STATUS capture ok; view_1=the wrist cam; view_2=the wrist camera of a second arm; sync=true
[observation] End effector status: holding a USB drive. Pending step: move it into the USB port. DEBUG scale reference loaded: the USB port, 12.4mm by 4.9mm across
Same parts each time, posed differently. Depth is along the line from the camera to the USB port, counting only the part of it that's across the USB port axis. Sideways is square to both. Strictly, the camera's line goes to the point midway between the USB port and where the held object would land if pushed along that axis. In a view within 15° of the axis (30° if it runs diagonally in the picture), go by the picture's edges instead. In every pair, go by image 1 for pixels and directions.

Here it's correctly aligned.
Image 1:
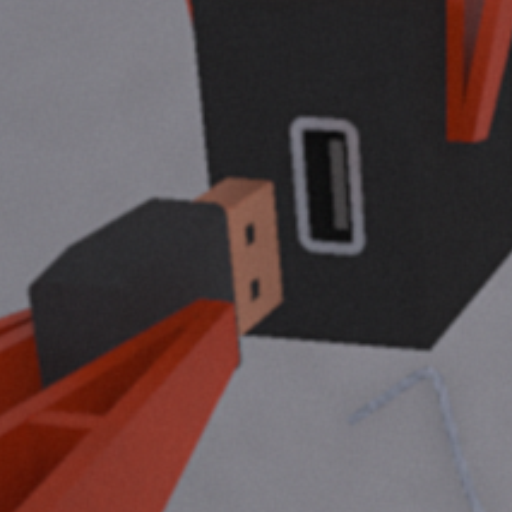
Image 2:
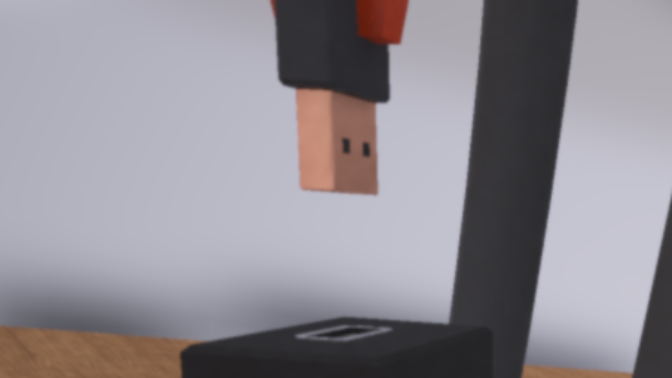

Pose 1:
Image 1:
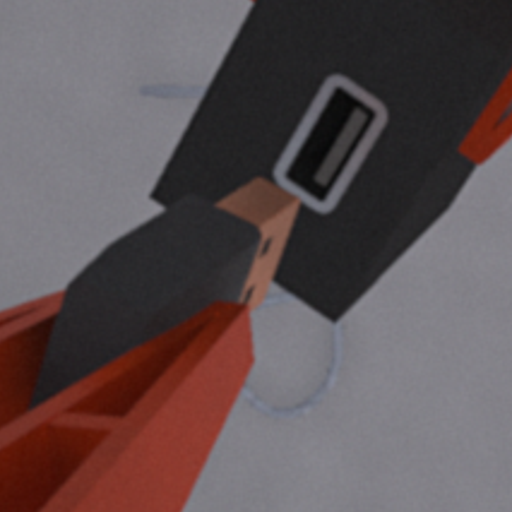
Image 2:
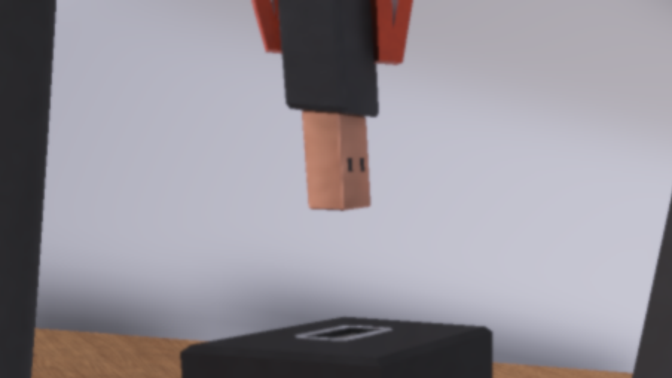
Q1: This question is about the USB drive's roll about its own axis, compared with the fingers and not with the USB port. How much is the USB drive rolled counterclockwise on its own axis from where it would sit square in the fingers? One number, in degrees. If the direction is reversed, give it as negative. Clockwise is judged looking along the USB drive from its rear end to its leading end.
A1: -23.4
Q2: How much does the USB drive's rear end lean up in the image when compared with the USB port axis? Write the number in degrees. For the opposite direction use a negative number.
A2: 1.1
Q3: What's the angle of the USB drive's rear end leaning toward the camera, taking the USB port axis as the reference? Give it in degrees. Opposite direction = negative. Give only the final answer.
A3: 3.1
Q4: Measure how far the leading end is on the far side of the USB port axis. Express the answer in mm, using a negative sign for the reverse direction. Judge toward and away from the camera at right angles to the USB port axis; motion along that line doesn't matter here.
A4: 3
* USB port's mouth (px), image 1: [330, 145]
